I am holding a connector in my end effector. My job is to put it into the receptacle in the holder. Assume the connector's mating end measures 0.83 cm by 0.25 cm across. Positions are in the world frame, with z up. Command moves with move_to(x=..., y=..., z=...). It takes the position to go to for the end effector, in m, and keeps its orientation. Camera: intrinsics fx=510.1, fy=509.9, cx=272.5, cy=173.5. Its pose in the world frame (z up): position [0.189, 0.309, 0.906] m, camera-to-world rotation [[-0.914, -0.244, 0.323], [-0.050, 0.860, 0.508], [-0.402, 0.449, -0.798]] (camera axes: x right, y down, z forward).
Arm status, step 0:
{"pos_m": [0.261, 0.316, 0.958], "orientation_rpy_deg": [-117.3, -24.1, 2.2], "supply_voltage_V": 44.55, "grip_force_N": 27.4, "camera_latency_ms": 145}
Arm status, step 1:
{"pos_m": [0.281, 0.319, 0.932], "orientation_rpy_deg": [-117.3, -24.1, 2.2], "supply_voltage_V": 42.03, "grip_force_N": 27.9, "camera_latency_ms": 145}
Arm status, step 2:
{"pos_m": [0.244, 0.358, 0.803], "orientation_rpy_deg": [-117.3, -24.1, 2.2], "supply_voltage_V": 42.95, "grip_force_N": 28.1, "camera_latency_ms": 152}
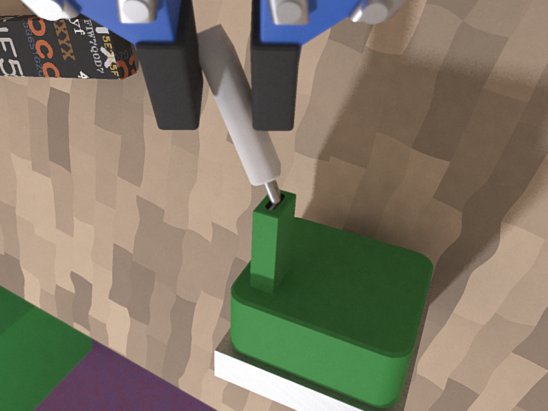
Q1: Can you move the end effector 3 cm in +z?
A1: move_to(x=0.244, y=0.358, z=0.833)
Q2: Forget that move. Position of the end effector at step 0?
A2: [0.261, 0.316, 0.958]
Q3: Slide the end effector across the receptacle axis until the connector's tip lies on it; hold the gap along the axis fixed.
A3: move_to(x=0.244, y=0.358, z=0.803)
